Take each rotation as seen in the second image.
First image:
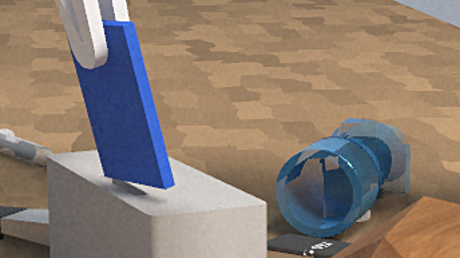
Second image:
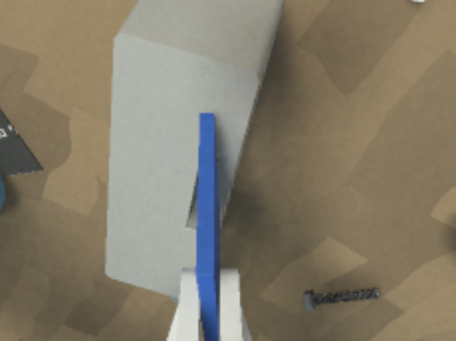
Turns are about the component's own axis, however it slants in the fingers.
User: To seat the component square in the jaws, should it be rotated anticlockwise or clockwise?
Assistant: clockwise
